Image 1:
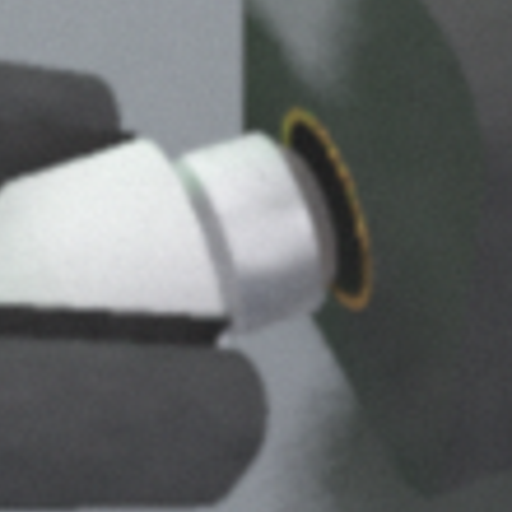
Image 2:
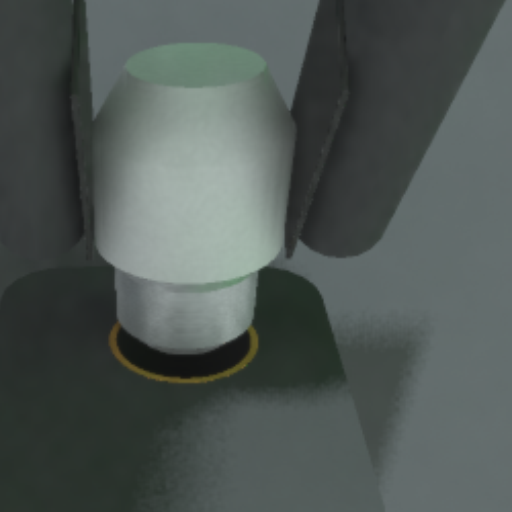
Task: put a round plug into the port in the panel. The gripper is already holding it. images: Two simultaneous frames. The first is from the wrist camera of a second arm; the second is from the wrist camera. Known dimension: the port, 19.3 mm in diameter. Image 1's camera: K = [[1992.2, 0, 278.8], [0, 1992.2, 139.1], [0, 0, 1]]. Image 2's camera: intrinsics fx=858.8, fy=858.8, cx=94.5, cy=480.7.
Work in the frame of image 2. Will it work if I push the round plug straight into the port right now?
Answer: Yes. It's lined up and straight, so guide it straight in.

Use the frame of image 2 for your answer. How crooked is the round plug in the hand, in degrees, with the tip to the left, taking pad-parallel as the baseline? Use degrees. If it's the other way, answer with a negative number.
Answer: 0
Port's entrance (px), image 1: (325, 209)
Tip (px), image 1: (308, 214)
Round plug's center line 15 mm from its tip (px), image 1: (170, 260)
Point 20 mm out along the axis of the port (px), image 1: (141, 270)
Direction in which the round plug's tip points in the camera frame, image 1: [0.91, -0.30, 0.28]
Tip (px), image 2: (183, 328)
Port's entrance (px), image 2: (183, 339)
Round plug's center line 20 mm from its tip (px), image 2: (189, 191)
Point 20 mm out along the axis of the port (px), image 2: (189, 205)
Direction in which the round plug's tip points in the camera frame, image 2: [0.03, 0.73, 0.68]
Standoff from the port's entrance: 2 mm
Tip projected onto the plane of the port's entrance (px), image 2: (183, 339)
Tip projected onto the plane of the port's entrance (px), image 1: (325, 208)
